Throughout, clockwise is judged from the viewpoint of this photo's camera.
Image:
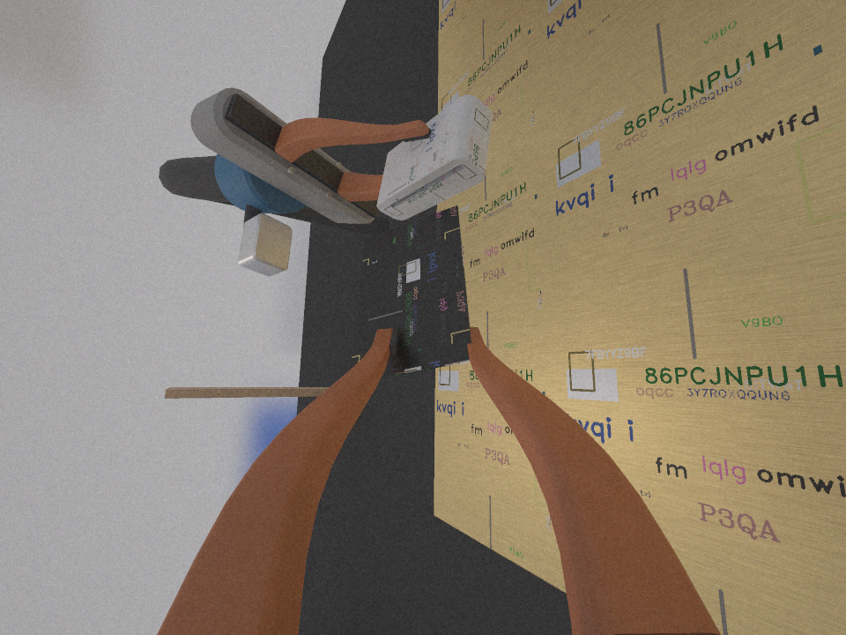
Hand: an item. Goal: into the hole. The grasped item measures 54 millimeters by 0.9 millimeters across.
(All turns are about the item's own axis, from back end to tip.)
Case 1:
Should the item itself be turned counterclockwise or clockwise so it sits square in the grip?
clockwise
